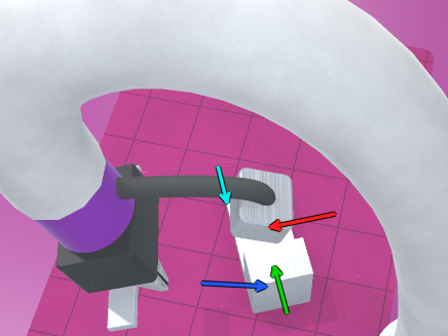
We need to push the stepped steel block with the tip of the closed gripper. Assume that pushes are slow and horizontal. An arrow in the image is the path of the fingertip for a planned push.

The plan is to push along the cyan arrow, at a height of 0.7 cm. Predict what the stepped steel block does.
It slides along with almost no turn.
